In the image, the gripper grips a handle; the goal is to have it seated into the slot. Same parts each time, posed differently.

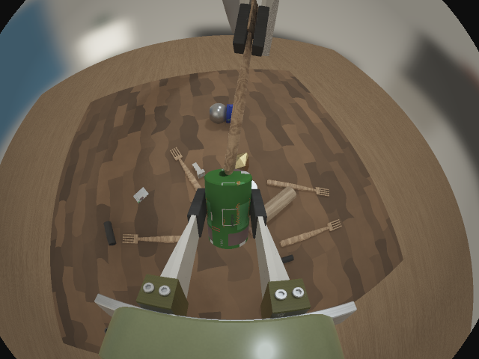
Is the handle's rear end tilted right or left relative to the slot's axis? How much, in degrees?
8° right
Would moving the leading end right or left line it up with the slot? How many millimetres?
4.2 mm left
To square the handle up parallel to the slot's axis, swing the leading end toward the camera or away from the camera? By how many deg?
1° away
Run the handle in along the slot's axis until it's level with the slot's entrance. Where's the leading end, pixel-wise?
[228, 175]
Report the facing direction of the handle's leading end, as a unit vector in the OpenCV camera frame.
[-0.15, 0.92, 0.37]

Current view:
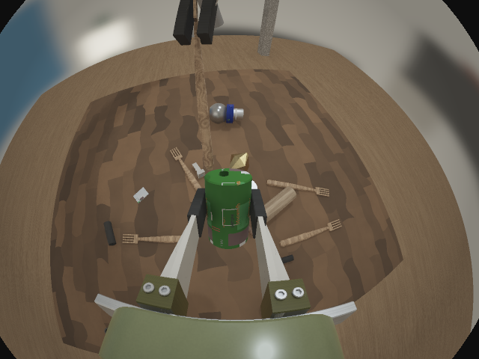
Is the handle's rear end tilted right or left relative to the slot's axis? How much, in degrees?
5° left
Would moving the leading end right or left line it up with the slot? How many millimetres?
11.7 mm right
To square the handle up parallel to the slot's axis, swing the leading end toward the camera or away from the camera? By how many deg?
1° toward
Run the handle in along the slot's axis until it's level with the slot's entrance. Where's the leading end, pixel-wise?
[210, 177]
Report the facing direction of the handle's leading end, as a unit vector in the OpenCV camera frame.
[0.08, 0.91, 0.41]

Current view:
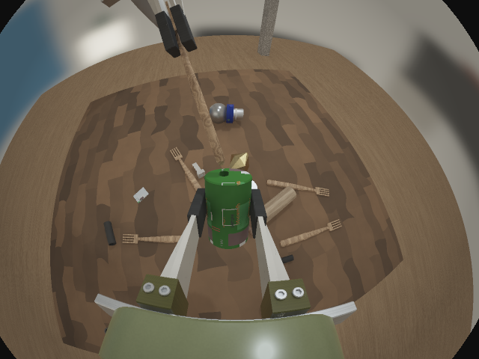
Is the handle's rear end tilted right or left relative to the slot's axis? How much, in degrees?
19° left
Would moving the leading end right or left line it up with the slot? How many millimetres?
1.6 mm right
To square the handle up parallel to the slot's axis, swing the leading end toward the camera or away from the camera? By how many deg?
1° away
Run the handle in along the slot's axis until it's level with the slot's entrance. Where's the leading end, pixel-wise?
[222, 175]
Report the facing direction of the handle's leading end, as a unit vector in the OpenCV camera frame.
[0.30, 0.88, 0.37]

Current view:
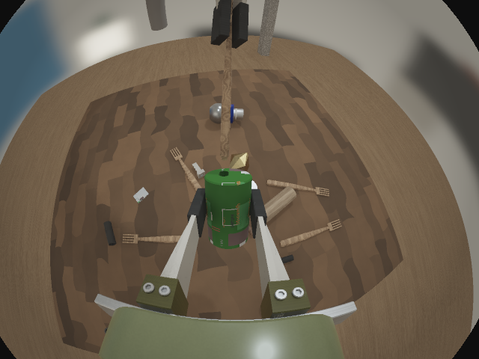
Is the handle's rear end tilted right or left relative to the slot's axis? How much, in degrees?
1° right
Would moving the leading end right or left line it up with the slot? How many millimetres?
0.6 mm left
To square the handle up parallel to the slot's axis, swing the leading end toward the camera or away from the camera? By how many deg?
1° away
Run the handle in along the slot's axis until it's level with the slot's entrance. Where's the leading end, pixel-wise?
[224, 172]
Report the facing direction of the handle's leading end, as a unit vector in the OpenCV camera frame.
[-0.04, 0.93, 0.37]

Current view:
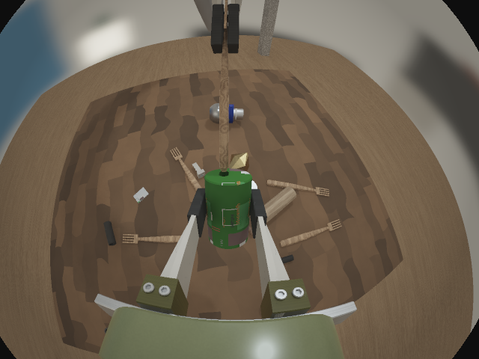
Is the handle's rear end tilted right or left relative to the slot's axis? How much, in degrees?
0°
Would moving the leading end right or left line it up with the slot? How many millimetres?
0.0 mm
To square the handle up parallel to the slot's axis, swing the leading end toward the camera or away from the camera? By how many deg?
0°
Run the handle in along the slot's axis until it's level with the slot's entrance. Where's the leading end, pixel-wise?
[223, 173]
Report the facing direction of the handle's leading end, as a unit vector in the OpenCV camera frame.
[-0.02, 0.92, 0.39]

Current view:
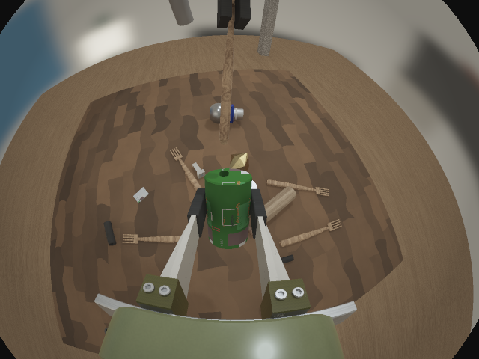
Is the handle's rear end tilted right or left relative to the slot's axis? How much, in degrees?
2° right
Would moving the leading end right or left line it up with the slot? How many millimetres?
0.0 mm
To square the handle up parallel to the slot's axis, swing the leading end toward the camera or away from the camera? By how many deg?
1° away
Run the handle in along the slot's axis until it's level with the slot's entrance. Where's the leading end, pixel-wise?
[224, 176]
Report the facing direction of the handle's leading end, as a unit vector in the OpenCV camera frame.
[-0.06, 0.93, 0.37]

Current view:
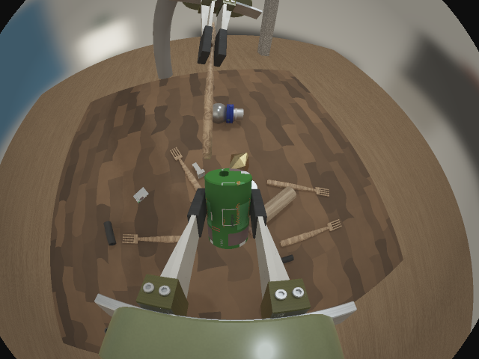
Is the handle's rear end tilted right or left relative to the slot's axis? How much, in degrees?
1° right
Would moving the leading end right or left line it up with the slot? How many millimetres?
14.4 mm right
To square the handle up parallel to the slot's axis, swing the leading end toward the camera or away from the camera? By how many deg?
20° away
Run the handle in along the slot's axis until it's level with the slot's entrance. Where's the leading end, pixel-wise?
[207, 173]
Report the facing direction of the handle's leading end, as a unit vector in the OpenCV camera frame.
[0.00, 1.00, 0.04]

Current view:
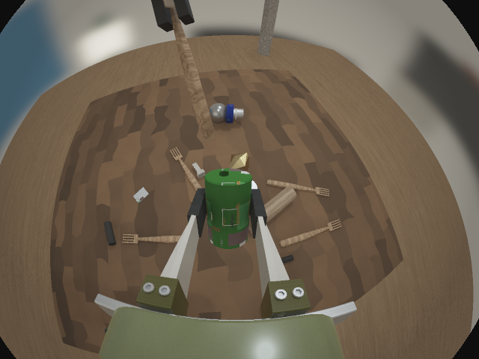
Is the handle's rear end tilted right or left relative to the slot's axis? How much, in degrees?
15° left
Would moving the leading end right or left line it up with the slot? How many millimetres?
11.8 mm right
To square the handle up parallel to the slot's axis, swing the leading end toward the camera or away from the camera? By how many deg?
10° toward
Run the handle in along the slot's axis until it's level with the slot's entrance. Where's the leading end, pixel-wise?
[210, 170]
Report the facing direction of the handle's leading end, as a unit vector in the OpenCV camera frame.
[0.22, 0.80, 0.55]
